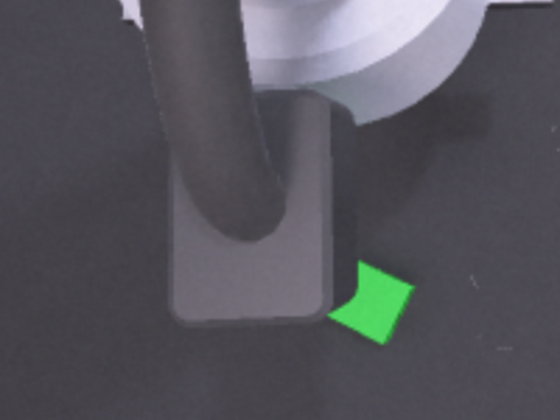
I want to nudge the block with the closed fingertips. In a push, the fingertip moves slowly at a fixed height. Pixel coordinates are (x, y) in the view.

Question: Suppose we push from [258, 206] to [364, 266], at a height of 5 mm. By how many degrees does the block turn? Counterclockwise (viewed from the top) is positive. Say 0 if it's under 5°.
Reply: -53

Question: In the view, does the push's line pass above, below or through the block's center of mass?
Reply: Above it

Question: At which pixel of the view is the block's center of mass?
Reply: [371, 301]

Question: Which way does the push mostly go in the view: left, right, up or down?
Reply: right
